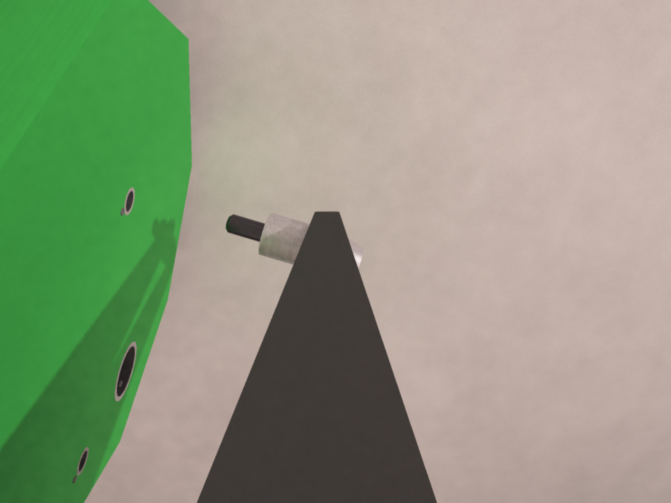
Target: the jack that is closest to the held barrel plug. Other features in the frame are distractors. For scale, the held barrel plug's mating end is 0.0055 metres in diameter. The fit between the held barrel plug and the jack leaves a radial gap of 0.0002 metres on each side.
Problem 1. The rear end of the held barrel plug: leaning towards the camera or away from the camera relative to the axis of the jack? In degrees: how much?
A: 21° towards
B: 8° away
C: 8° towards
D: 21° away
C

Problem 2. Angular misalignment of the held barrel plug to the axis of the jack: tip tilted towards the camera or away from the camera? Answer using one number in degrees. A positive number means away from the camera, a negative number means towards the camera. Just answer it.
8

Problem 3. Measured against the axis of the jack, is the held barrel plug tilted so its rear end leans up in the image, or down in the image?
down

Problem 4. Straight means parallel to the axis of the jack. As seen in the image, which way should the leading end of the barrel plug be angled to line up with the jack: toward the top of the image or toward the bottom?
bottom

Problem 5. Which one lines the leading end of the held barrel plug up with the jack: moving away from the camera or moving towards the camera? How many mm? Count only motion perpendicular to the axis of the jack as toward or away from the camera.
0 mm

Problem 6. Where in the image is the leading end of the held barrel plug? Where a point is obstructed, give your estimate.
(228, 222)

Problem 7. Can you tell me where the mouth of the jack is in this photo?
(129, 201)

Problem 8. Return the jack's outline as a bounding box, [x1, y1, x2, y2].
[125, 190, 133, 211]

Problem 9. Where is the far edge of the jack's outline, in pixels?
(132, 201)

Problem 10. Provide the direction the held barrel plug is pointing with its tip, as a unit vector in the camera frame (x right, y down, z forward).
[-0.96, -0.28, 0.02]

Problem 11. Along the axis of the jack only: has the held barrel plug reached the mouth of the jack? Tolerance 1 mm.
no

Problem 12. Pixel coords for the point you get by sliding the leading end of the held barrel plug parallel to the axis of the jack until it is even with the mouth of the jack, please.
(129, 201)

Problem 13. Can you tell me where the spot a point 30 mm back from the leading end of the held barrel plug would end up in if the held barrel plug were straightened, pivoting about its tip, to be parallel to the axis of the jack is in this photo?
(332, 245)
